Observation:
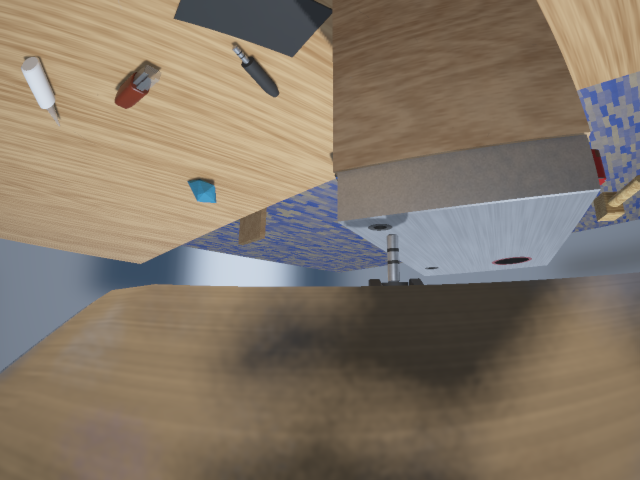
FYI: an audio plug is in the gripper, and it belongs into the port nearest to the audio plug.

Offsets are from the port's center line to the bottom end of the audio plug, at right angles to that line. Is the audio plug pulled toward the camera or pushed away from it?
pulled
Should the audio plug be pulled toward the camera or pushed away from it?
pushed
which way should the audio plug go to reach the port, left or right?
left
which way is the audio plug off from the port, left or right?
right
